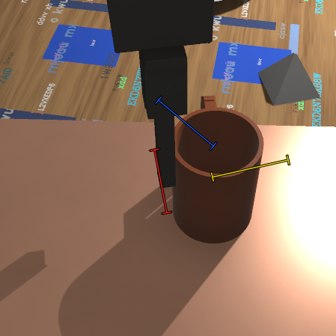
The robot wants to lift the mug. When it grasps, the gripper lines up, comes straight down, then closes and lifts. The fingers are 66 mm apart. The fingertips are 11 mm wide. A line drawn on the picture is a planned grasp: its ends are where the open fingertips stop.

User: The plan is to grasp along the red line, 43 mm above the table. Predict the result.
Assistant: The fingers miss it, and close on air.
